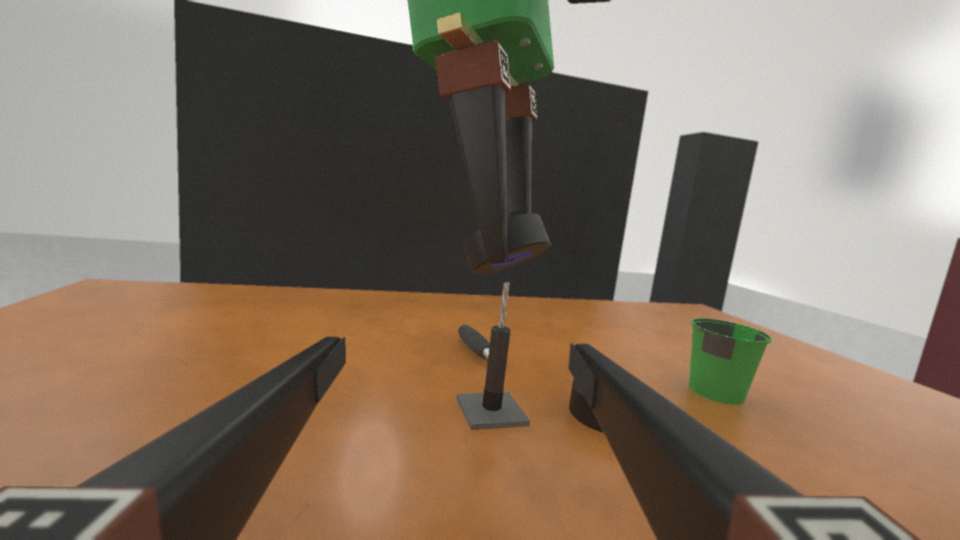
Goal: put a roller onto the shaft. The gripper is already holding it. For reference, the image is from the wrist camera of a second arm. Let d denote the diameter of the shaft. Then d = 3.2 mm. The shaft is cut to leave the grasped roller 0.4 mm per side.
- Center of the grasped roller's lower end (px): [511, 259]
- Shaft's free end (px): [506, 282]
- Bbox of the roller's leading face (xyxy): [473, 242, 550, 275]
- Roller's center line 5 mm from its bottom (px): [508, 251]
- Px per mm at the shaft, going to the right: 1.8
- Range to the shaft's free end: 22.7 cm
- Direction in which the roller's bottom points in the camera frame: [0.33, 0.93, -0.18]
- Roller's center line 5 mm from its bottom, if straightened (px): [513, 250]
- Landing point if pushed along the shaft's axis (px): [509, 282]

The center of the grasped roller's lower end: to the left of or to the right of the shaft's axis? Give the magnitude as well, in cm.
Right, 0.13 cm

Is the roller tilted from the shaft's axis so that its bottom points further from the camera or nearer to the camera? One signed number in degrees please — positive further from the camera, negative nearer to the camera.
-20

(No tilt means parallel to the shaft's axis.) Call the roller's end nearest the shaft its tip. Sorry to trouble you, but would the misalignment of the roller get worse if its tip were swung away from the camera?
No

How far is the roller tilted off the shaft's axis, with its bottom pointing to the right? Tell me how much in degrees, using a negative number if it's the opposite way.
27

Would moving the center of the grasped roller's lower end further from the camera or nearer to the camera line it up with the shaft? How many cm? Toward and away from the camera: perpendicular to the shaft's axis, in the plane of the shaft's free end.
Unclear from this view: somewhere between 0.20 cm nearer and 1.00 cm further. I'd look again from closer, or from another side.
